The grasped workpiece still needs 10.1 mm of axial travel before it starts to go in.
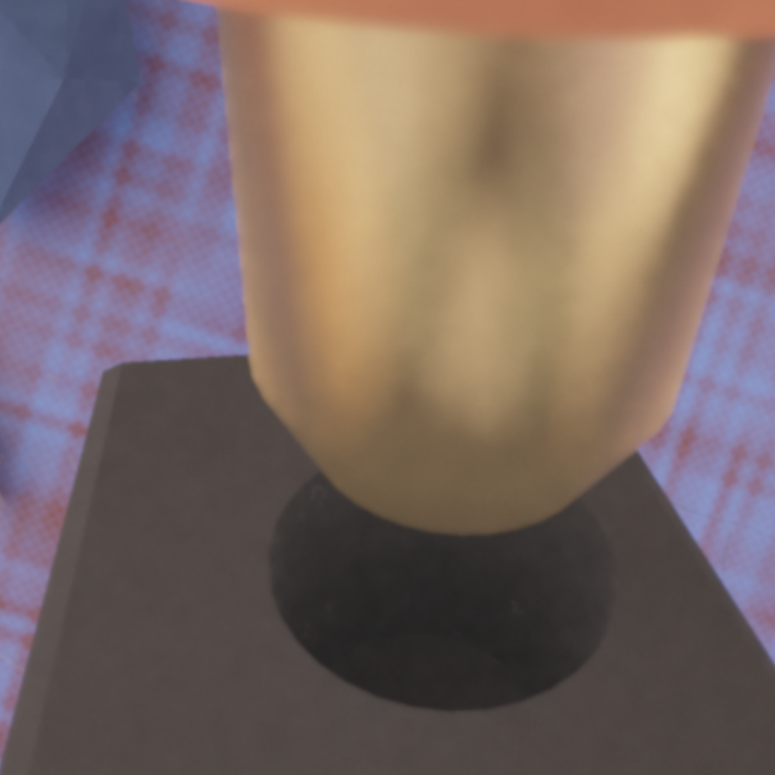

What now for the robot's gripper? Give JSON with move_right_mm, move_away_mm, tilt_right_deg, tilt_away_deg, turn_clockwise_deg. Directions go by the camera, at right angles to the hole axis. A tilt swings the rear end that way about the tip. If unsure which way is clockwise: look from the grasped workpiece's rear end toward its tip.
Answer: {"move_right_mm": 0.0, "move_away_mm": 0.0, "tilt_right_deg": 0, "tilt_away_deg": 0, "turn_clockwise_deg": 0}
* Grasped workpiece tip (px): (452, 429)
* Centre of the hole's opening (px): (441, 550)
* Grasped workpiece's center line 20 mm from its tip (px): (487, 66)
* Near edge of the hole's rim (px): (426, 709)
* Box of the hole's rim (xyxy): [268, 439, 618, 711]
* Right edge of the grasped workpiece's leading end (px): (594, 444)
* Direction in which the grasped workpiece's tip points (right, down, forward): [-0.02, 0.82, 0.57]
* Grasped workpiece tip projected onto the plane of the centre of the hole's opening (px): (441, 550)
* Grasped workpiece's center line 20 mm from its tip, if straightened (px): (486, 65)
